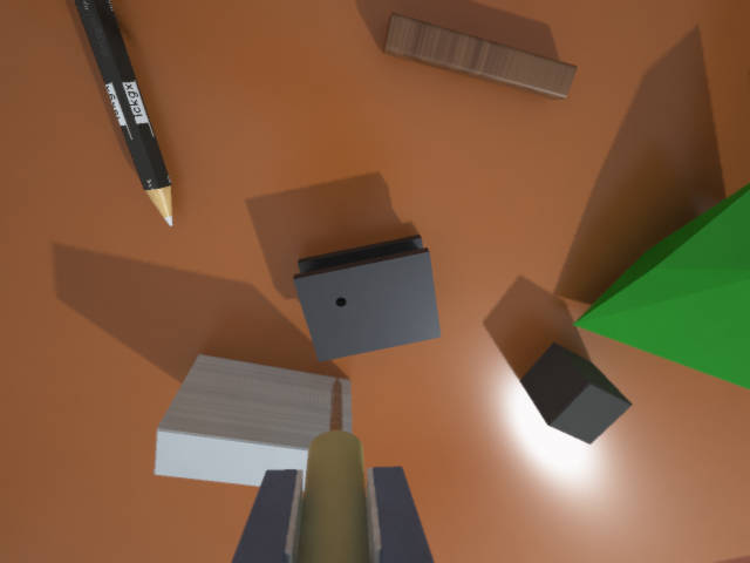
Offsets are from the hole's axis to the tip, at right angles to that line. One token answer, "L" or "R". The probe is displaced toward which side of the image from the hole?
L
